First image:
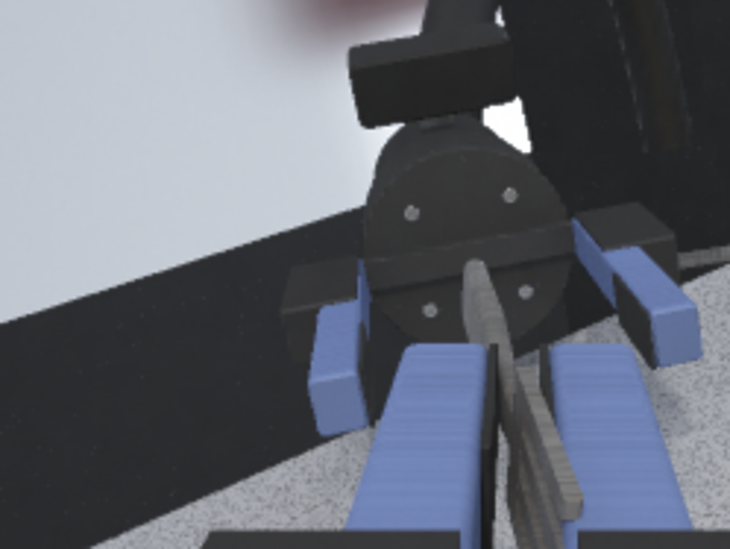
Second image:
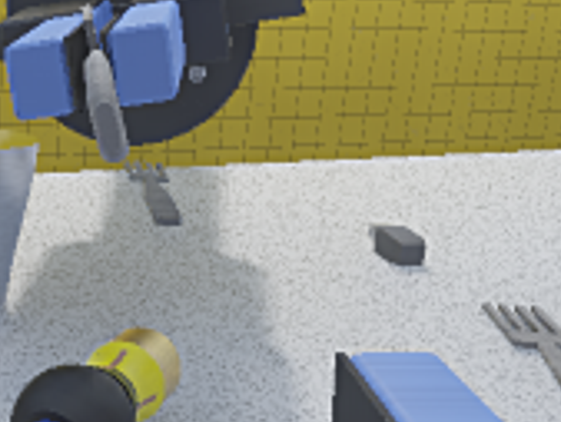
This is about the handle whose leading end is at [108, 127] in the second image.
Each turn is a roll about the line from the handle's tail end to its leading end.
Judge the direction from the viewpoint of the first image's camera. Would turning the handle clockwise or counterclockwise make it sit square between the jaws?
counterclockwise
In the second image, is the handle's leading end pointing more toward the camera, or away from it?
toward
